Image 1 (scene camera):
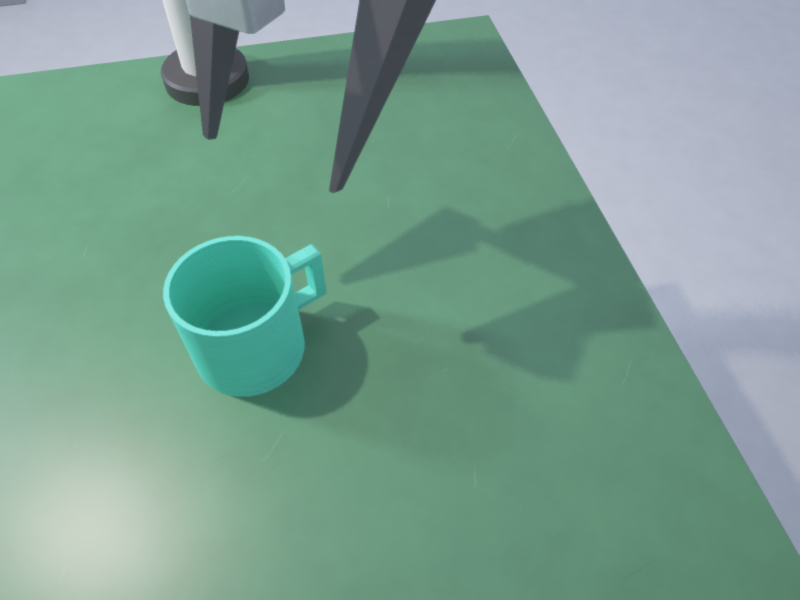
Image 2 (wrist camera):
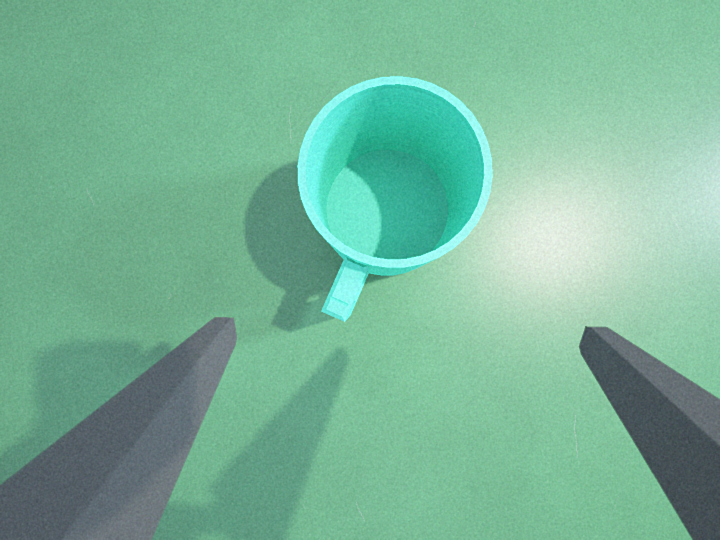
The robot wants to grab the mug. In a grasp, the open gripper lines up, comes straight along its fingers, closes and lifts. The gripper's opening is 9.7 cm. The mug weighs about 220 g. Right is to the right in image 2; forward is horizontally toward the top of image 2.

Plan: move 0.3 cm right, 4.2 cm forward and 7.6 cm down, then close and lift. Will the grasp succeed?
Yes.

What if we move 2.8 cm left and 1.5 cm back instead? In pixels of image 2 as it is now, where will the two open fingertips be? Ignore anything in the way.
(138, 380) and (482, 390)

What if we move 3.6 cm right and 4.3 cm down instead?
(364, 317) and (615, 323)
